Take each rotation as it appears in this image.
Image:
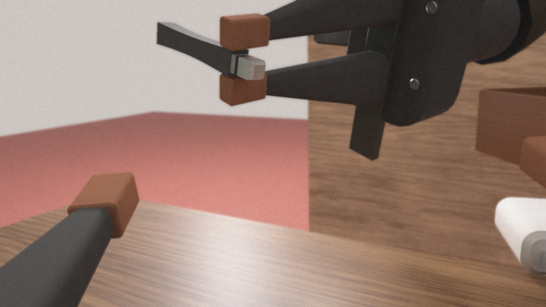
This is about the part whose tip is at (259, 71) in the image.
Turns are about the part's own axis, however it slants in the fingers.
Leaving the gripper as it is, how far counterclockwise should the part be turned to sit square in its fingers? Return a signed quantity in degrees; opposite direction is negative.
7

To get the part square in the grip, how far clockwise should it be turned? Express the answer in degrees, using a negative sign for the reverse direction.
-7
